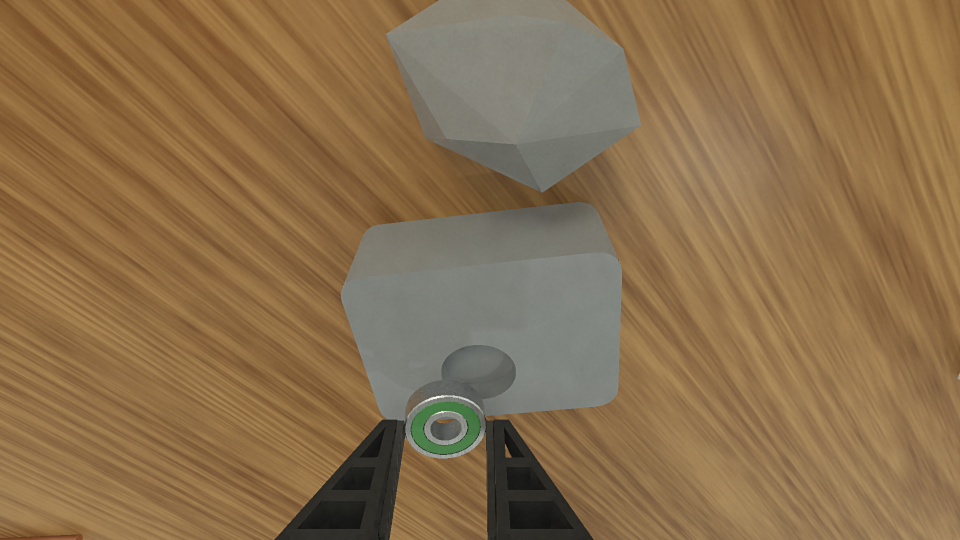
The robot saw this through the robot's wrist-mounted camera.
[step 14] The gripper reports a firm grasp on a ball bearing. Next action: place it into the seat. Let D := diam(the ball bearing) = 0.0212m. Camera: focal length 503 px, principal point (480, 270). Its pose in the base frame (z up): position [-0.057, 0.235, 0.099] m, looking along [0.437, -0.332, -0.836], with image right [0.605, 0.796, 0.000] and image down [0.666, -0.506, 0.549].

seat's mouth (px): (478, 373)
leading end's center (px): (445, 411)
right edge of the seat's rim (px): (516, 374)
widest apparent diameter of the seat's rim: 75 px
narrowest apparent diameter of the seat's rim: 54 px
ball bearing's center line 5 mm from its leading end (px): (445, 424)
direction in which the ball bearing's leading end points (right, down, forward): [-0.10, -0.43, 0.90]
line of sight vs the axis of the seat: 44.9°
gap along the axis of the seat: 13 mm
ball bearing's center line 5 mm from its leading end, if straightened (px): (443, 426)
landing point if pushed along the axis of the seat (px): (447, 377)

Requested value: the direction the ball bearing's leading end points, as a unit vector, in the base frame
[0.04, -0.16, -0.99]

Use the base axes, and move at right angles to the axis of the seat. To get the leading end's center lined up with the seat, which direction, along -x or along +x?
+x

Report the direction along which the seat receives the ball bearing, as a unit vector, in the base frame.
[0.00, 0.00, -1.00]

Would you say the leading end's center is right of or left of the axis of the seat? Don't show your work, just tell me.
left

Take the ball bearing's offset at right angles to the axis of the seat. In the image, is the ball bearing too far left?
Yes

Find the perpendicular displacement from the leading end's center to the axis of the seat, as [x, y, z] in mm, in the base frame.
[4.1, 8.1, 0.0]

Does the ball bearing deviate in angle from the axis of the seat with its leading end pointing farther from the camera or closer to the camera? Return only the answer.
farther

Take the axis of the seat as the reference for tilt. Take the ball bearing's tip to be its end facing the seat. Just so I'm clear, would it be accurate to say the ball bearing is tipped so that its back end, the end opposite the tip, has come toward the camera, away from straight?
Yes

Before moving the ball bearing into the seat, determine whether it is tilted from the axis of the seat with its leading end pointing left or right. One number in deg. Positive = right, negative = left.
-5.2

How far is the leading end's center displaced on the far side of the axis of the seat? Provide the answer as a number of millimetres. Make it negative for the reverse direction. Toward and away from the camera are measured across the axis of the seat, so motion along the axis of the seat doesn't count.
2

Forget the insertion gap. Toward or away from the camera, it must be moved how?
Toward the camera
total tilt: 9.3°
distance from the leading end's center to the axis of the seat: 9 mm
